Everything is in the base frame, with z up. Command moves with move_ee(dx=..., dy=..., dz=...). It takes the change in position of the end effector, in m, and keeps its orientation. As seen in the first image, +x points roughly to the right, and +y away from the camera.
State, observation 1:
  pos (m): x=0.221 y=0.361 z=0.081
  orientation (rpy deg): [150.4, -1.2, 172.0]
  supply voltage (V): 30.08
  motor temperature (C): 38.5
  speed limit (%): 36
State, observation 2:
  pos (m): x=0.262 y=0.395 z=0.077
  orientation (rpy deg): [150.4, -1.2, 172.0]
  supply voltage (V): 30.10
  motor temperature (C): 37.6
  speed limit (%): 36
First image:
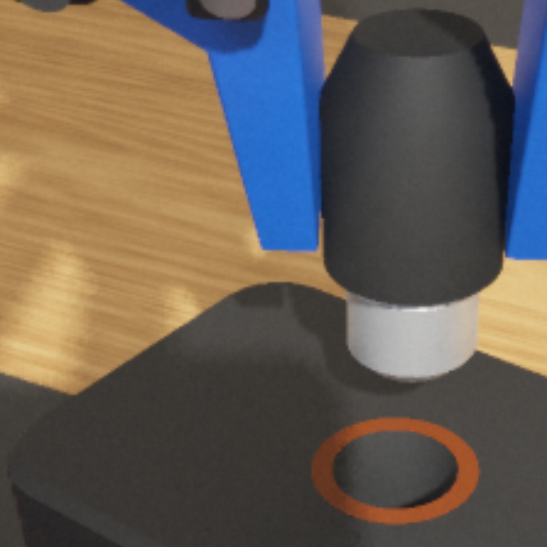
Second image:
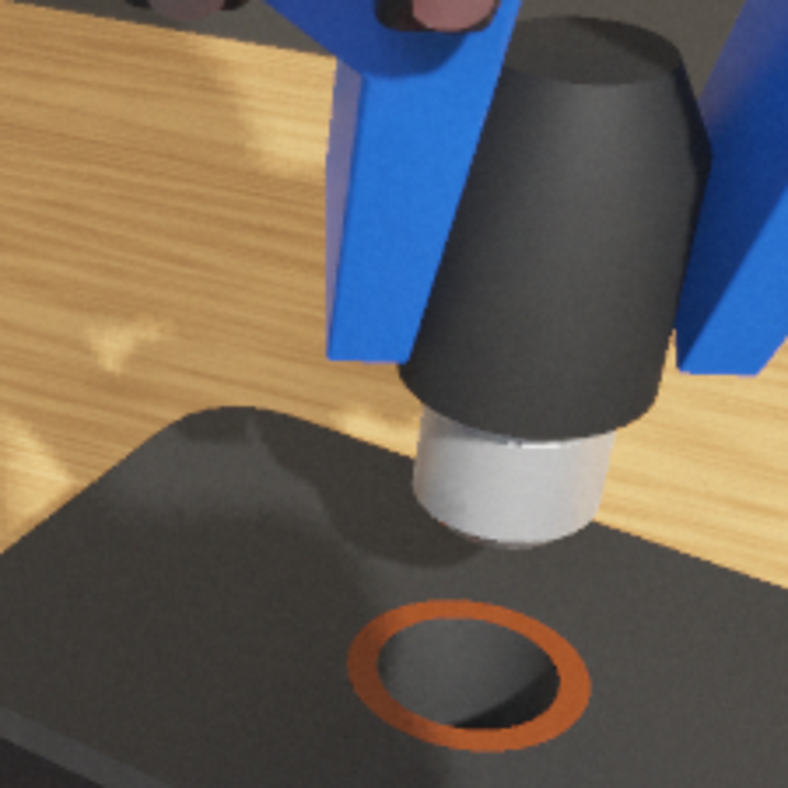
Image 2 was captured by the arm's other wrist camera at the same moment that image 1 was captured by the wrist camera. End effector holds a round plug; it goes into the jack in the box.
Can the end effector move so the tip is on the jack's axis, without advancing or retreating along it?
move_ee(dx=-0.003, dy=-0.005, dz=0.000)

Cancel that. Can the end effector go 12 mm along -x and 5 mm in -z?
move_ee(dx=-0.012, dy=0.000, dz=-0.005)
